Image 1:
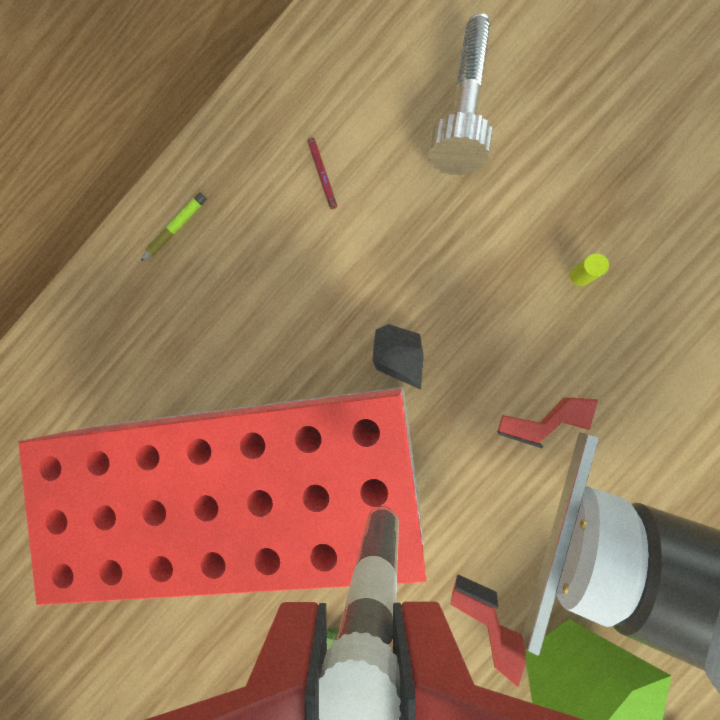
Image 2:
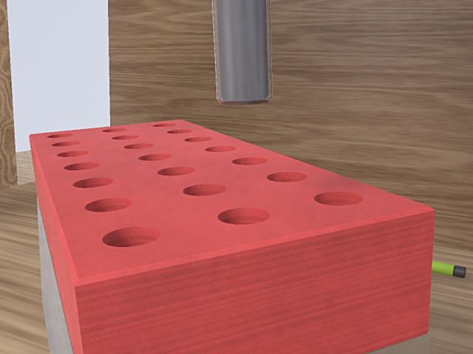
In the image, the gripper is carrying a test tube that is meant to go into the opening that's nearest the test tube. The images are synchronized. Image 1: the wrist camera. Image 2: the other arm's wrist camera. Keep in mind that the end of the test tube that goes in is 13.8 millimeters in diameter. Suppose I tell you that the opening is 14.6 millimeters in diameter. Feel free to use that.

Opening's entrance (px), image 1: [374, 492]
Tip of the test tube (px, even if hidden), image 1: [382, 521]
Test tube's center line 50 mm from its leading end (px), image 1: [372, 597]
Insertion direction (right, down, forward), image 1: [0.13, 0.01, 0.99]
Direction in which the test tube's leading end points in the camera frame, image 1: [0.13, 0.01, 0.99]
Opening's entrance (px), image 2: [243, 215]
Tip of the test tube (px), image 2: [245, 102]
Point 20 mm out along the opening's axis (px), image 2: [240, 144]
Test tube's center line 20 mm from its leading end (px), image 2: [241, 18]
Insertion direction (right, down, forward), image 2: [0.04, 0.97, 0.25]
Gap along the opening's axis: 31.9 mm
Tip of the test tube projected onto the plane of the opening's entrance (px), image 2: [249, 223]
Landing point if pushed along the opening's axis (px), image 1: [386, 494]

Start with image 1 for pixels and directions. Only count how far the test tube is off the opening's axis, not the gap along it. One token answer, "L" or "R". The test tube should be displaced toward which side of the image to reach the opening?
L

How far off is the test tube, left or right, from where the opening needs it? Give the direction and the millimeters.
6.4 mm right

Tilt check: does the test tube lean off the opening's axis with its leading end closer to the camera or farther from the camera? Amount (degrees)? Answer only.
0 degrees
